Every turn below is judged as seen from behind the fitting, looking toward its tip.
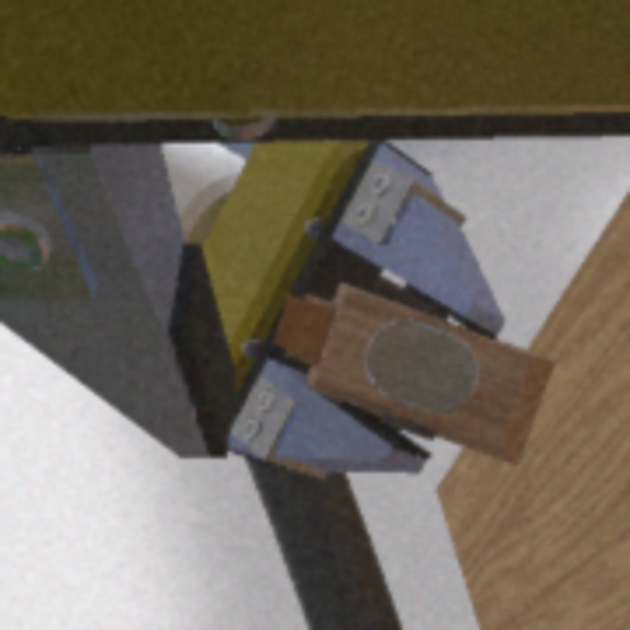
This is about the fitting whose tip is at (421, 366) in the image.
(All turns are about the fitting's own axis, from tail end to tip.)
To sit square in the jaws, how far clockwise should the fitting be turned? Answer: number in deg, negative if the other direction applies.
-10
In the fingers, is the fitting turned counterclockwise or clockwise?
Clockwise
